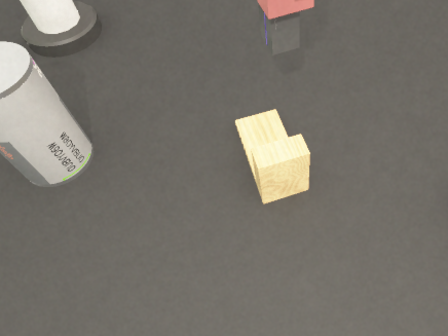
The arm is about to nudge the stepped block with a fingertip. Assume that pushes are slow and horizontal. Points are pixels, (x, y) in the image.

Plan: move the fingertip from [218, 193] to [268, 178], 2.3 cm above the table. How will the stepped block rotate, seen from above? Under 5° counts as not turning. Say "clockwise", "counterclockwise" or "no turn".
counterclockwise

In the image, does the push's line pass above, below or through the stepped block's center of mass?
Below it

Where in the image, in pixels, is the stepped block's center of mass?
[275, 160]

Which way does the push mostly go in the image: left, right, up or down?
right
